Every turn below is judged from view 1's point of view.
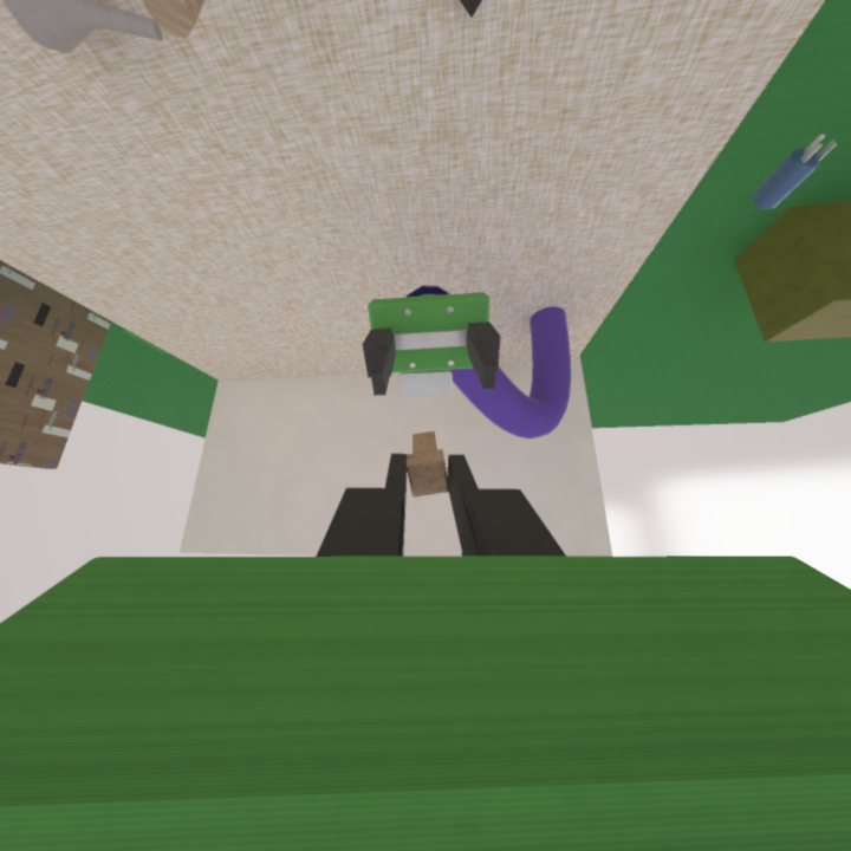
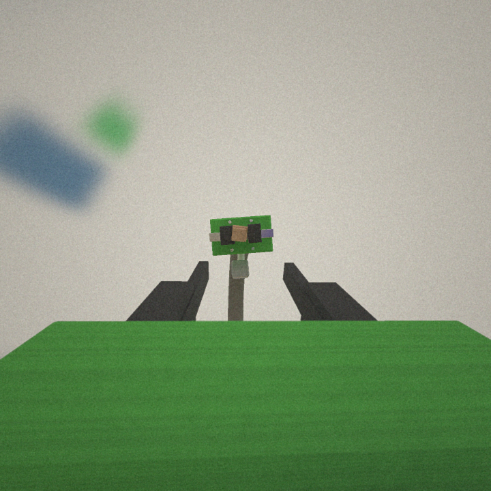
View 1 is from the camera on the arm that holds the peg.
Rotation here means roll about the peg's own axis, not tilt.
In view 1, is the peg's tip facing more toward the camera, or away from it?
away
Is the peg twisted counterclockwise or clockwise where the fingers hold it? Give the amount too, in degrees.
counterclockwise, 10.8°
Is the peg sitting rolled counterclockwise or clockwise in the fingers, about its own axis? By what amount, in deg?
counterclockwise, 10.8°
